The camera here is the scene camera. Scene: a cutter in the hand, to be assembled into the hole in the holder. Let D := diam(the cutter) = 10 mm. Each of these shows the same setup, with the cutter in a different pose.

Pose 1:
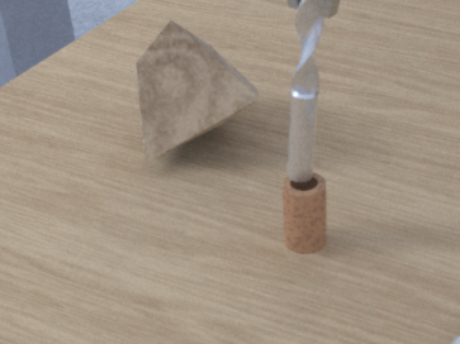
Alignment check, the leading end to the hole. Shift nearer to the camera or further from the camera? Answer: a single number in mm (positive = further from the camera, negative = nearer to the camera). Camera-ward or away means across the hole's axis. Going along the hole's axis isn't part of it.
-3.7
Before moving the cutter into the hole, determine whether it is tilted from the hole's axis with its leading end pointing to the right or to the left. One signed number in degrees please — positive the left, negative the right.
+4
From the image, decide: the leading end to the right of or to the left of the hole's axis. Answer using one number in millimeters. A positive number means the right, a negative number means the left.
-1.6
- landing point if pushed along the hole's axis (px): (299, 177)
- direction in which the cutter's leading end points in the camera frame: [-0.07, 0.76, 0.64]
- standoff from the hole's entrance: 0.5 mm

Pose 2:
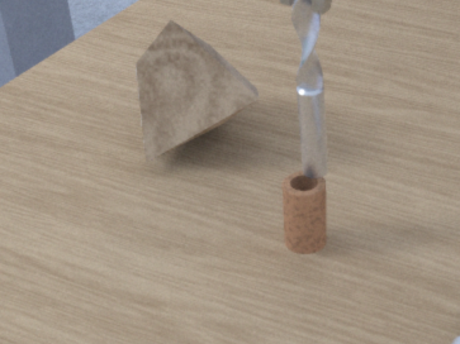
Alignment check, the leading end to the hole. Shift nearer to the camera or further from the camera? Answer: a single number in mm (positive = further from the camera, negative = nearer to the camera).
-6.3
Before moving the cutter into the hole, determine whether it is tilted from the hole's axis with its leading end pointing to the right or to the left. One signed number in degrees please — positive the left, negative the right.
-2
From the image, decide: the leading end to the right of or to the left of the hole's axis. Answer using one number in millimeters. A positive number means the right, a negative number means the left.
+4.6
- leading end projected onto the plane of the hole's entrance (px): (315, 173)
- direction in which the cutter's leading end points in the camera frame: [0.04, 0.76, 0.65]
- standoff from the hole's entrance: 0.4 mm

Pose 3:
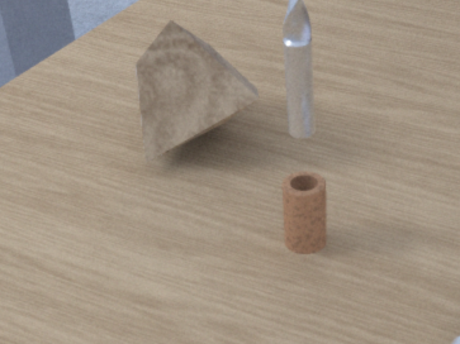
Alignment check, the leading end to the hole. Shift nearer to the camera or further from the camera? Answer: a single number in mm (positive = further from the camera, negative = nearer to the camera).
-3.8
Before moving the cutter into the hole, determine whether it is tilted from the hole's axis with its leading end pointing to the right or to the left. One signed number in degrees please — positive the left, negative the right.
-1
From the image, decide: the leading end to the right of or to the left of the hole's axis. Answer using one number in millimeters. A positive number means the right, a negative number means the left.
-0.2
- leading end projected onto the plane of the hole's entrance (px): (303, 177)
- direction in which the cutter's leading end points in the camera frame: [0.02, 0.78, 0.62]
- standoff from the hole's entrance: 20.2 mm

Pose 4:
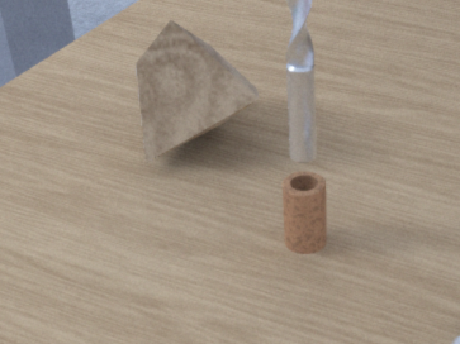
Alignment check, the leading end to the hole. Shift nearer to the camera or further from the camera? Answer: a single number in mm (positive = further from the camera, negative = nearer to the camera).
0.0
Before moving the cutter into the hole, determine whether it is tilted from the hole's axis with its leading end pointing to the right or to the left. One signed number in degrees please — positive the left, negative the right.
0
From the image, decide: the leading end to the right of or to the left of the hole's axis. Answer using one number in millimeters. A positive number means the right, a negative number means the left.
0.0
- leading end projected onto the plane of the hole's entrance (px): (303, 182)
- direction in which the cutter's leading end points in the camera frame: [0.00, 0.80, 0.60]
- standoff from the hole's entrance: 11.6 mm
